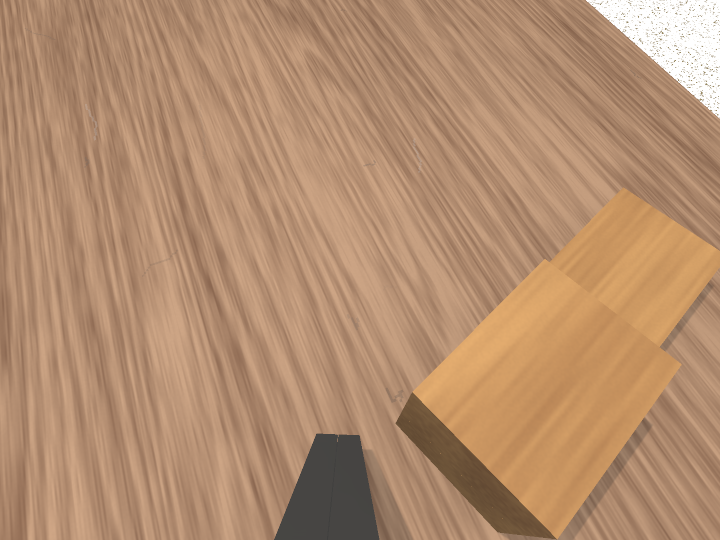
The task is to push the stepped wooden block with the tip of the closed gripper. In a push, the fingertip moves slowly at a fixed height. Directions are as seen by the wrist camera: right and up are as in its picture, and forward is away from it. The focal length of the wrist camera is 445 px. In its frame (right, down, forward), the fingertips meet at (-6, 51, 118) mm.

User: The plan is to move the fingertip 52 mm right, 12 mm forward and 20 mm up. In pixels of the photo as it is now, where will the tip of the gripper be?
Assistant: (514, 377)

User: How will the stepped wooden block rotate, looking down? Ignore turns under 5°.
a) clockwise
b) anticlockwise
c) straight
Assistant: c

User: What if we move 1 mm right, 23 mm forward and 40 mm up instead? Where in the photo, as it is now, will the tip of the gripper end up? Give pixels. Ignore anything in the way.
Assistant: (344, 305)
